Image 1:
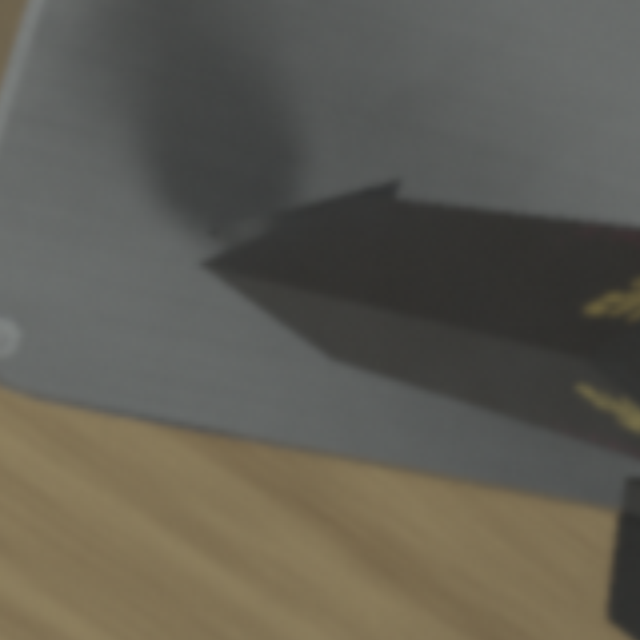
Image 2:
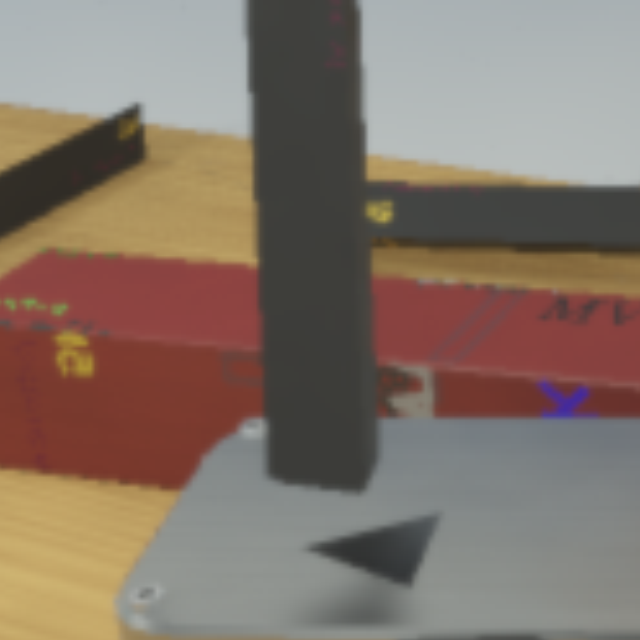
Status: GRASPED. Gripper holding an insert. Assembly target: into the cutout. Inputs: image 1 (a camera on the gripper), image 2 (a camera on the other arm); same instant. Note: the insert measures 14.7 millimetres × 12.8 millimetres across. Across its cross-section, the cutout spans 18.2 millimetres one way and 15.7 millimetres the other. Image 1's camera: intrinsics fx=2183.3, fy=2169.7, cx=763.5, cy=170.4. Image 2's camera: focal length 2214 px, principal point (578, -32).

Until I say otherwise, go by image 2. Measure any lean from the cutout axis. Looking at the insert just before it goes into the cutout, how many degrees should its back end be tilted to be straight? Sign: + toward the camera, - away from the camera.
+11°
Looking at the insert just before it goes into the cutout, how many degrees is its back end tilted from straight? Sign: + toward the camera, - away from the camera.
-11°
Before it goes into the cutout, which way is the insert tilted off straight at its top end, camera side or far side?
Far side
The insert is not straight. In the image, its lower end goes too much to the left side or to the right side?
left
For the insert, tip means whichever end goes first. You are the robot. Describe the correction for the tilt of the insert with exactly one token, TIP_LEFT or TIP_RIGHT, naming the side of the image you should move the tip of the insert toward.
TIP_RIGHT
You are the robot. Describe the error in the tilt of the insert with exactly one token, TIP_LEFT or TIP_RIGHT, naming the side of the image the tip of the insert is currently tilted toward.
TIP_LEFT
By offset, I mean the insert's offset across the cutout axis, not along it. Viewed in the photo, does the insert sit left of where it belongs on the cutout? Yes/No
Yes
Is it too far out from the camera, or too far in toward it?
Too far out from the camera, 1.4 mm.
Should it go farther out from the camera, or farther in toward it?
Farther in toward the camera, 1.4 mm.
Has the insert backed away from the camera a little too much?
Yes
